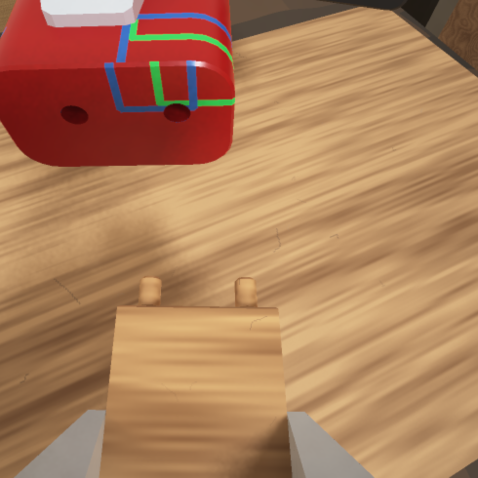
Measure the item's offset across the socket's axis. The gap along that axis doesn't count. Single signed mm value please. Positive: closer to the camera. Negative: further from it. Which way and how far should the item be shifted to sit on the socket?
23.7
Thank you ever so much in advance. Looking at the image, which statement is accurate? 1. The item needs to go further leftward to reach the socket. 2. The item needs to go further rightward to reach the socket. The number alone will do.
1
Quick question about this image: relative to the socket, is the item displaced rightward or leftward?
It's displaced rightward.
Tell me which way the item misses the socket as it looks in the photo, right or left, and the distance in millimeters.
Right, 17.0 millimeters
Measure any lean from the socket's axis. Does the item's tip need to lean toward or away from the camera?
It needs to lean away from the camera.
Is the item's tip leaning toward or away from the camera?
It's leaning toward the camera.
